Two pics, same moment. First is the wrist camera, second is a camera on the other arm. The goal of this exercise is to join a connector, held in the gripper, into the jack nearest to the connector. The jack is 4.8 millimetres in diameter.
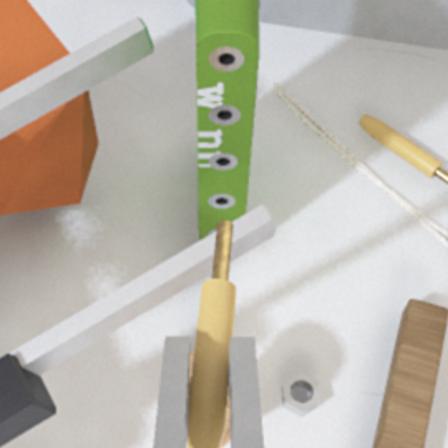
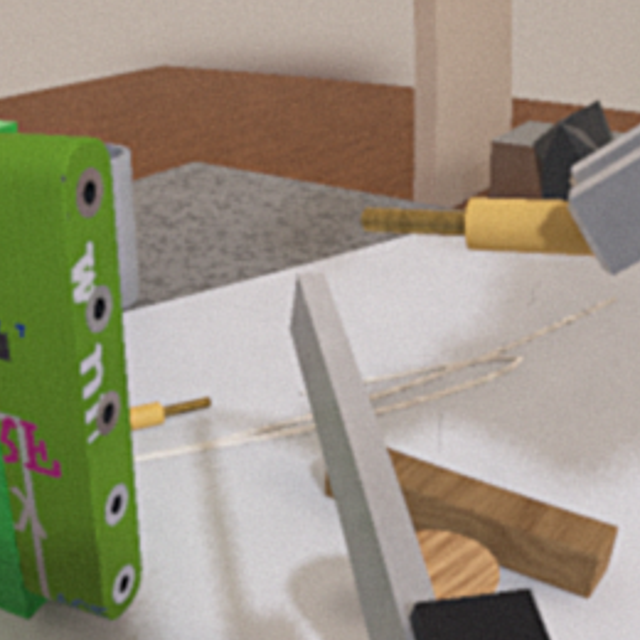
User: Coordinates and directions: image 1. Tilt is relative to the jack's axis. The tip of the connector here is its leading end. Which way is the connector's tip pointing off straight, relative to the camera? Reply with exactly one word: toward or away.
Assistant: away
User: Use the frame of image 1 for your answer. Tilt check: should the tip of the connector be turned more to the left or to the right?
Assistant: left
